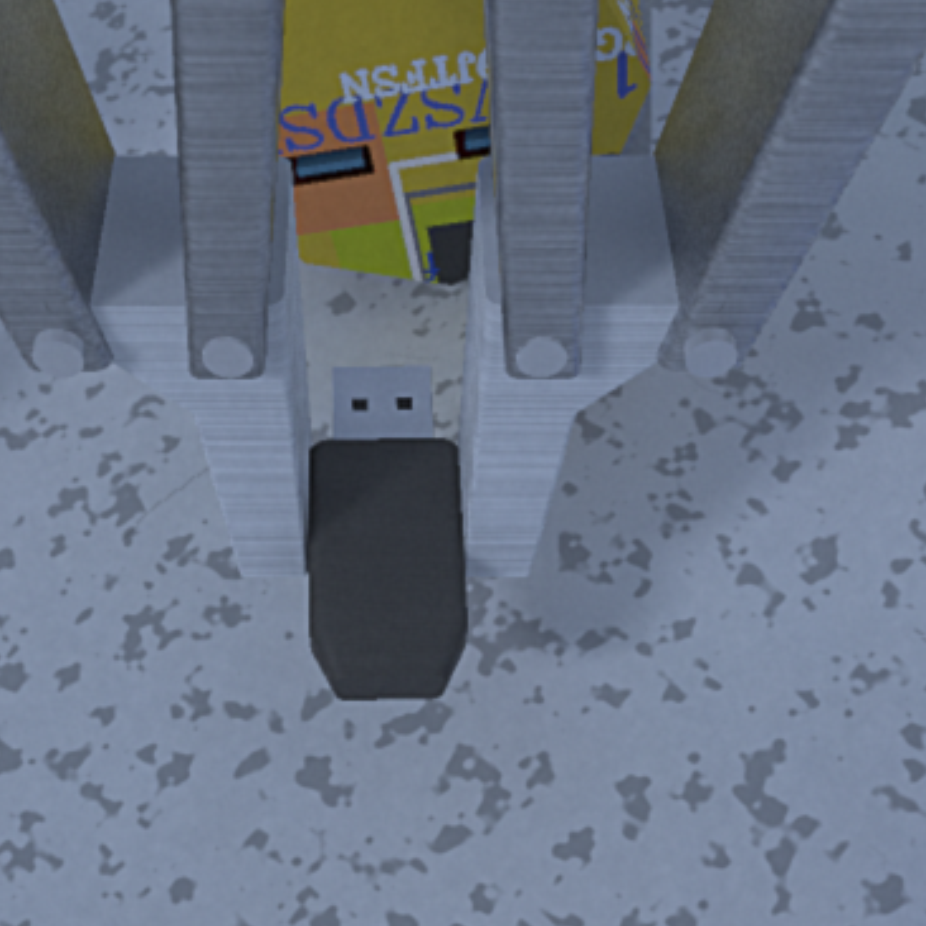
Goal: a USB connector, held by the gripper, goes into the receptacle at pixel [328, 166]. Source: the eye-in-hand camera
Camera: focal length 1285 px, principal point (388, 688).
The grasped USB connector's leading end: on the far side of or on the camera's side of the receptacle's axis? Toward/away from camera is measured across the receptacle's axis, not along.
camera's side

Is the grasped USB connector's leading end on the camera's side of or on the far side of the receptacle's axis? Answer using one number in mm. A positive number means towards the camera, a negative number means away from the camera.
6.6

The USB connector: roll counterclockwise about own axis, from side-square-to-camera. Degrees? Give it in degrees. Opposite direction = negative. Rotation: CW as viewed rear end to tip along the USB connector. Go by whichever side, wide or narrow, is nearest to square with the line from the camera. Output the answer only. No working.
-0.8

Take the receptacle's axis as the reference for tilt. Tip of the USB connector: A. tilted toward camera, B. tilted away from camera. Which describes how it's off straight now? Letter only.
A

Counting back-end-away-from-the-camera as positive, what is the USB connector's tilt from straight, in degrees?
4.3 degrees

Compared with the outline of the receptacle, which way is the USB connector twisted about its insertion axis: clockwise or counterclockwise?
It's twisted clockwise.

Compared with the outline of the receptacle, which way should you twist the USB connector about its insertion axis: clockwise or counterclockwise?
Twist it counterclockwise.
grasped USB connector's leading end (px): (381, 376)
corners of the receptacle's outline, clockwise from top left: (280, 158), (369, 143), (376, 173), (289, 187)
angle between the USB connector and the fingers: 97.6 degrees
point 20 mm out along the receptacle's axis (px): (327, 269)
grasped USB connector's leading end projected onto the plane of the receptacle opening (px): (378, 127)
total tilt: 4.4 degrees
